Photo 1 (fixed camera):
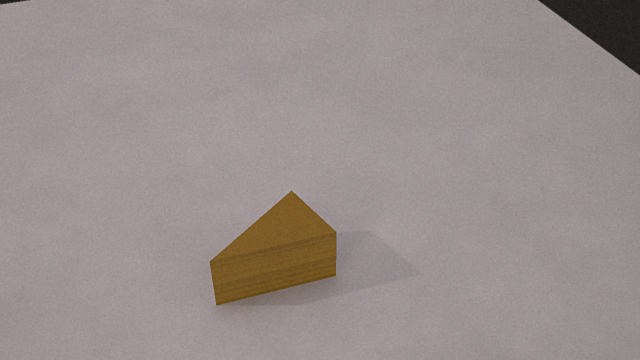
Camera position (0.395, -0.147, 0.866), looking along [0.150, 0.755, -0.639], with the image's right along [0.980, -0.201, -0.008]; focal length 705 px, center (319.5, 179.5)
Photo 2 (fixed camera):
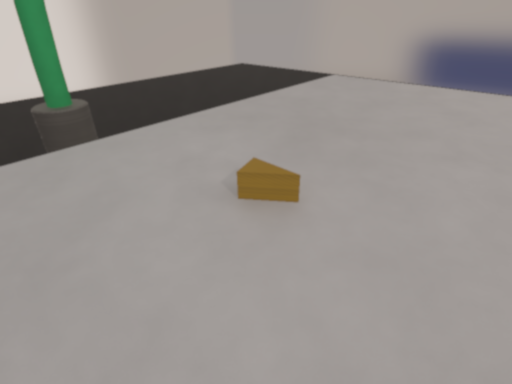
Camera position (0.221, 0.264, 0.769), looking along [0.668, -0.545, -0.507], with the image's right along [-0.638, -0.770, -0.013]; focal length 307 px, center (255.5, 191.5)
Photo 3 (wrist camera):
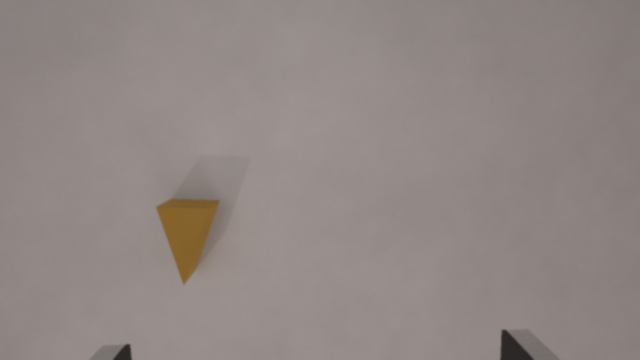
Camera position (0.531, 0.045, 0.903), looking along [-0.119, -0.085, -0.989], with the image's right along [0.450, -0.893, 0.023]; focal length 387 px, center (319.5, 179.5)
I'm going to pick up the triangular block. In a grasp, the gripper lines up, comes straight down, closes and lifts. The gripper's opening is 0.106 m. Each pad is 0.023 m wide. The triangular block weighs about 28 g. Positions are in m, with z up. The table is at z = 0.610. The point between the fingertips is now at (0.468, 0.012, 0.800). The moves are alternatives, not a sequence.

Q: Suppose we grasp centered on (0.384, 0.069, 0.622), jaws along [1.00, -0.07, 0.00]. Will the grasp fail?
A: Yes.

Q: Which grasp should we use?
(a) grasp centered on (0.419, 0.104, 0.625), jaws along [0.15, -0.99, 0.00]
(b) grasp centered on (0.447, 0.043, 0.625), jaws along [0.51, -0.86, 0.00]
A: (a)

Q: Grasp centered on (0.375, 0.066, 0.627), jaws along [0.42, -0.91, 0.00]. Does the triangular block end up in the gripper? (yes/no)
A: no

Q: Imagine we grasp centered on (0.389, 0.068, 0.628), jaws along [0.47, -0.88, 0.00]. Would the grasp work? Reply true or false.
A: true

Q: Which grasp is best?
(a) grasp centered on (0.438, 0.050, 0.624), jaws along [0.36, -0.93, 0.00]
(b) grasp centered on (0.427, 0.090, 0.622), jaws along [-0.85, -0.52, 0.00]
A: (b)
